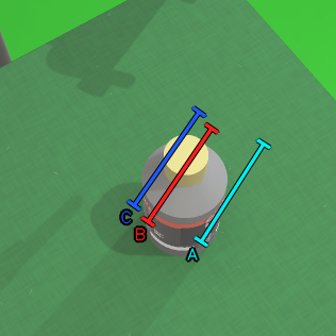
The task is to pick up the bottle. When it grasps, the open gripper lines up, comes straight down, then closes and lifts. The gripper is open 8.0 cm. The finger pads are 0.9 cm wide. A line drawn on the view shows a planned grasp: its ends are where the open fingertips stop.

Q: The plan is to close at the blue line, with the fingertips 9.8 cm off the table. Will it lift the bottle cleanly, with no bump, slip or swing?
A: No
